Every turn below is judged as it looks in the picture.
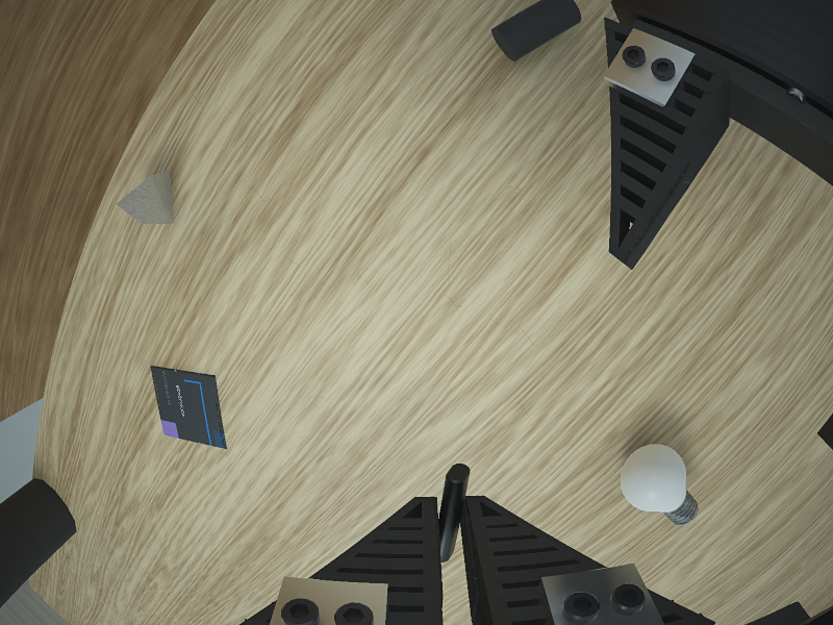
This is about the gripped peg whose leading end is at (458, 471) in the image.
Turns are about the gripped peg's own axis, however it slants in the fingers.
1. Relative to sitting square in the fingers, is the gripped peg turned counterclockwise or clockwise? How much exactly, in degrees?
clockwise, 24.7 degrees
